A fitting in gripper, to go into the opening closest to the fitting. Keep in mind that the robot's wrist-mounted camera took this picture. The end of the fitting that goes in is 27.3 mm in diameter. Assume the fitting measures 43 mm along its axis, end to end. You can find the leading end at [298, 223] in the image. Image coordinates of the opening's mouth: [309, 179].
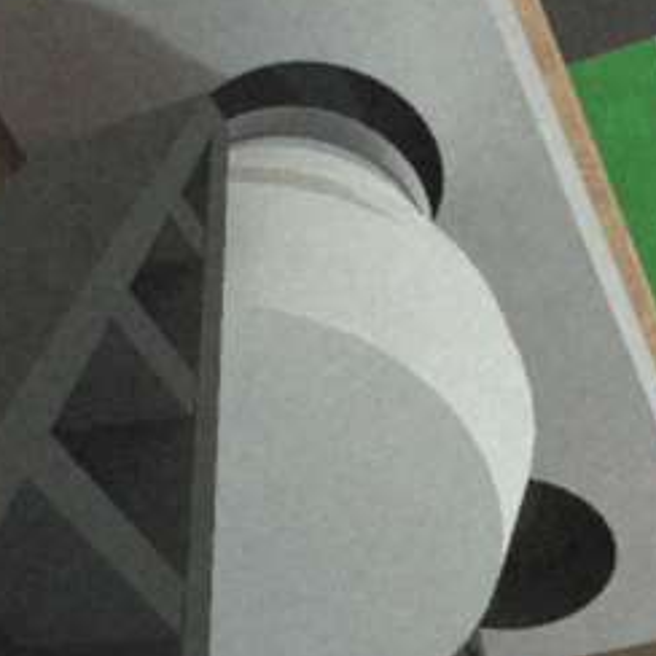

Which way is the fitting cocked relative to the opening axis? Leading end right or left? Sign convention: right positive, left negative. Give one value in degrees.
1.4

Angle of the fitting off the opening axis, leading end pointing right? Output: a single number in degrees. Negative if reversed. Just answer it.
1.4

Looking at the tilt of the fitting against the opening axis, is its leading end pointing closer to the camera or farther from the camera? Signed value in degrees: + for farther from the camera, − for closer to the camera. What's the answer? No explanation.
6.2

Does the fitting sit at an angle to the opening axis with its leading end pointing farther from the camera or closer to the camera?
farther

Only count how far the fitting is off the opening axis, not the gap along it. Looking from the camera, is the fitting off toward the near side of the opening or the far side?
Far side
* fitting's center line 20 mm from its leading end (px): [273, 339]
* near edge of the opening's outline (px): [327, 62]
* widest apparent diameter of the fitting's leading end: 254 px
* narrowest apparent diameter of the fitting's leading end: 220 px
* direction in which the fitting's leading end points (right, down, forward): [0.07, -0.37, 0.93]
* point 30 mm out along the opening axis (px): [276, 384]
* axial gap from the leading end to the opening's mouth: 4.7 mm
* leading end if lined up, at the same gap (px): [305, 205]
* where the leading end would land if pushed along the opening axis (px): [302, 196]
